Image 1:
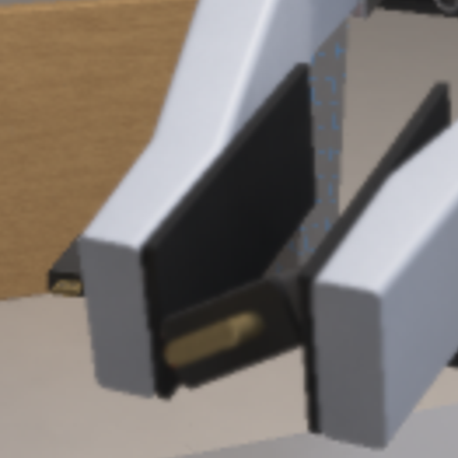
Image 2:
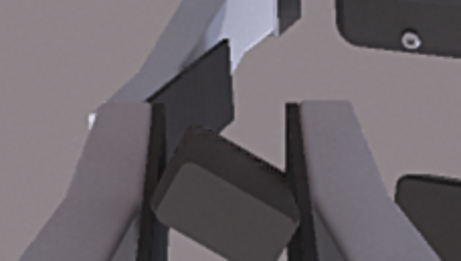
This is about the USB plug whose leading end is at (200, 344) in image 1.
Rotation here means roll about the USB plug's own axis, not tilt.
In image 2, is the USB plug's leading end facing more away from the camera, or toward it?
away
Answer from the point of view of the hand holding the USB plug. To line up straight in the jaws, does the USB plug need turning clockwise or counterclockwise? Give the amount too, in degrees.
counterclockwise, 30°
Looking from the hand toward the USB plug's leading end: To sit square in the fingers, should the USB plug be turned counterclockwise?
yes
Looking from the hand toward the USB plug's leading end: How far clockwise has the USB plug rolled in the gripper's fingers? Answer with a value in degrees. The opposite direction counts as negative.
30
